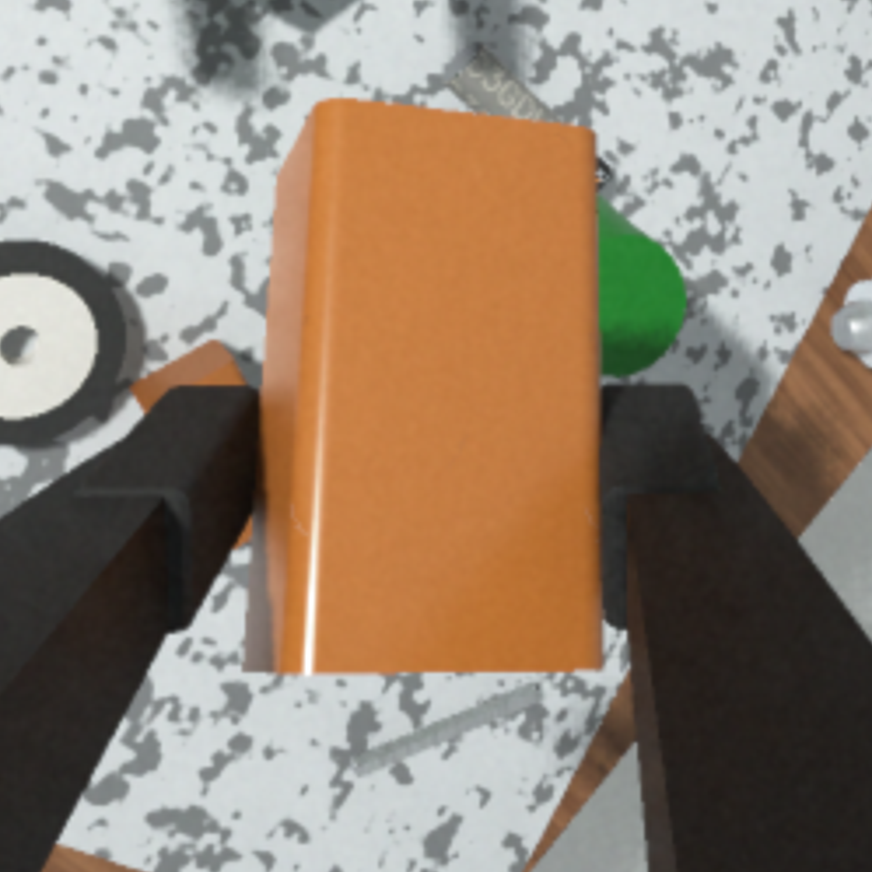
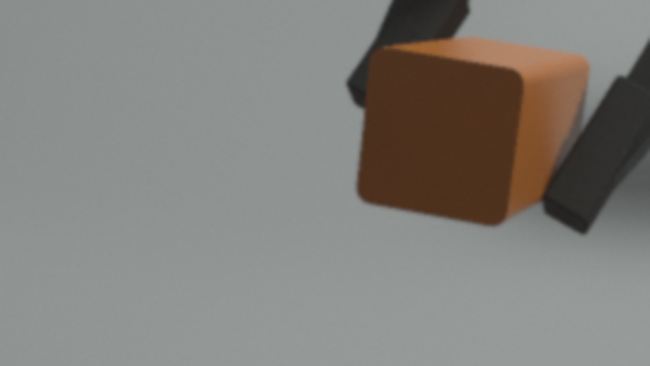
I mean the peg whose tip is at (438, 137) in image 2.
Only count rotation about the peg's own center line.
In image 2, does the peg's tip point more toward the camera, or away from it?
toward
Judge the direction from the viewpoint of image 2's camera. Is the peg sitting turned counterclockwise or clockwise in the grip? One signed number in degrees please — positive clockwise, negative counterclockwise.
-20
